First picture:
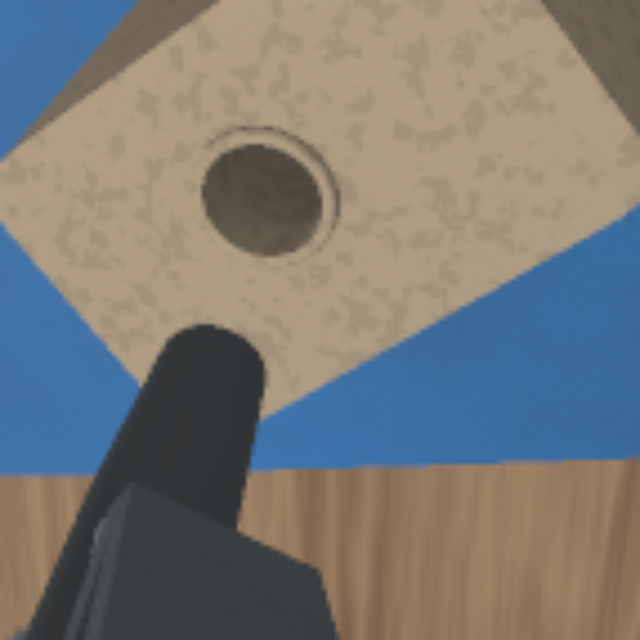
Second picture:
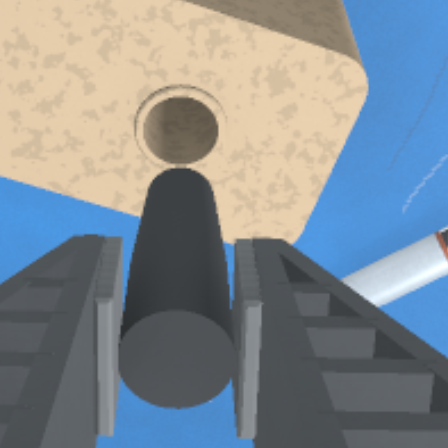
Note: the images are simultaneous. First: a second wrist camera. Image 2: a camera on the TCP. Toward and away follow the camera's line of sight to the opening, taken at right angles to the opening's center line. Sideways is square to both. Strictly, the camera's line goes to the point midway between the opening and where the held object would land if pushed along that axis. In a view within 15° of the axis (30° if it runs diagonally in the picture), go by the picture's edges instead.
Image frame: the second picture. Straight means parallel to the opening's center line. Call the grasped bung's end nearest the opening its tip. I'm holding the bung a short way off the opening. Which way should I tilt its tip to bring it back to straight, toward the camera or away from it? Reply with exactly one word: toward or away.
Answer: toward
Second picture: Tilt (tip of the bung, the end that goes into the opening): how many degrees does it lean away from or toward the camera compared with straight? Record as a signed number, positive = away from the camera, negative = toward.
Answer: 5°
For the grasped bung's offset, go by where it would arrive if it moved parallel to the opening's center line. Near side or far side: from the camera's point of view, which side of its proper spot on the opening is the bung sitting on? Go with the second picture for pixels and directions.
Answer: Near side
